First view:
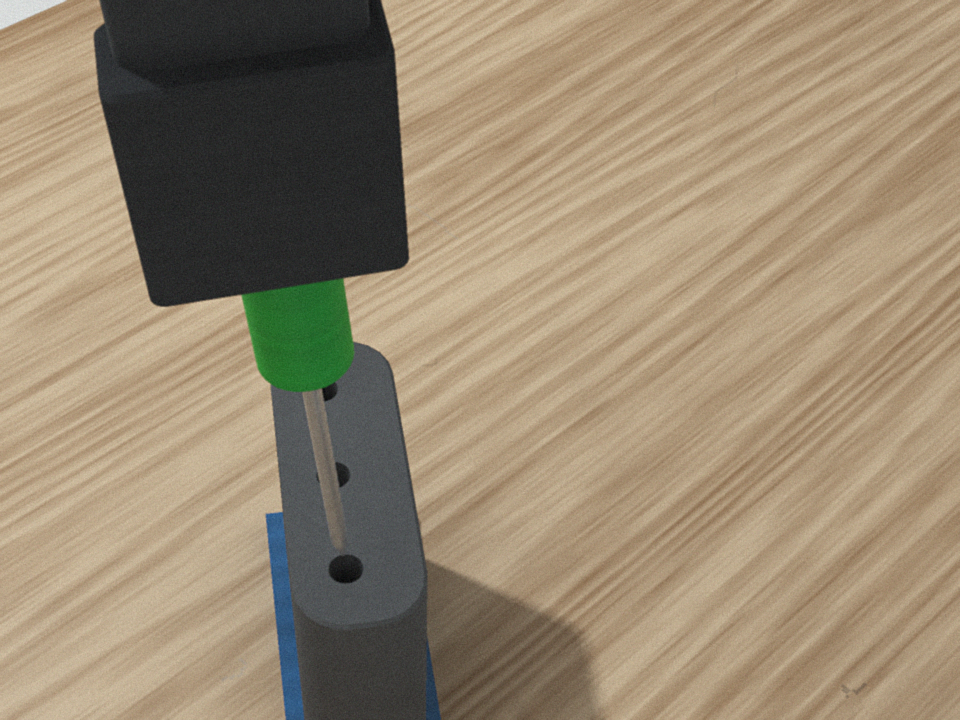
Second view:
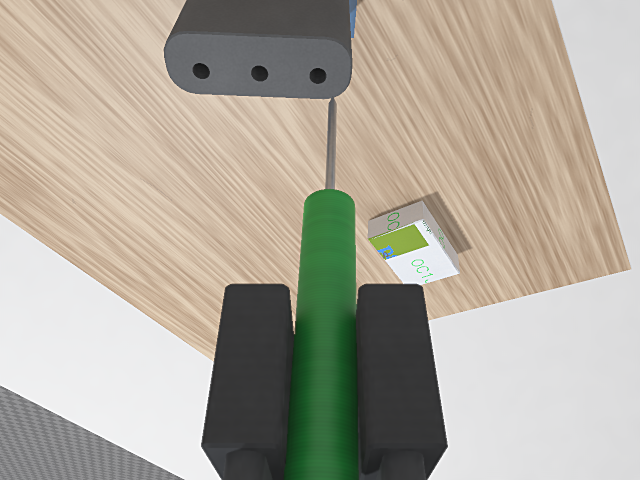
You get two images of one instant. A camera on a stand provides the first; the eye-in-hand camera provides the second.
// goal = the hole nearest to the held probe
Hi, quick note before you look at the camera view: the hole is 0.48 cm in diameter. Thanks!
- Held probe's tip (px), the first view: (342, 554)
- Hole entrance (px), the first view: (345, 568)
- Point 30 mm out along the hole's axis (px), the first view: (338, 431)
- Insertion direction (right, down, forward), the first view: [-0.03, 0.66, 0.75]
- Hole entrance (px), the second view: (317, 76)
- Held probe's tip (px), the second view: (332, 96)
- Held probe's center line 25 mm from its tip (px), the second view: (330, 161)
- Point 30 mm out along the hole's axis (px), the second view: (315, 140)
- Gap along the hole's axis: 9 mm
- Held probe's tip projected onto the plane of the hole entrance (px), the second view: (332, 78)
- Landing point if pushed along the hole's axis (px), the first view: (344, 595)
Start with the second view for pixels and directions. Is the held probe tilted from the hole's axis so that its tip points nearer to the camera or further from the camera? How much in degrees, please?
4° nearer
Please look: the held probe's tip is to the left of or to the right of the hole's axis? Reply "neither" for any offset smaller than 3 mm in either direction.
Right
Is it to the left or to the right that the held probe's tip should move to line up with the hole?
Left
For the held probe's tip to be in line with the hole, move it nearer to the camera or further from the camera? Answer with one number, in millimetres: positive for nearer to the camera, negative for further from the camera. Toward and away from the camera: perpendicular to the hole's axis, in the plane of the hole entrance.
+1
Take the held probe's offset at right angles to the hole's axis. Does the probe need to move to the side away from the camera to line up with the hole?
No
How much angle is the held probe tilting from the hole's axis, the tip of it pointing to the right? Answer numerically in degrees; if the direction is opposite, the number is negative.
+1
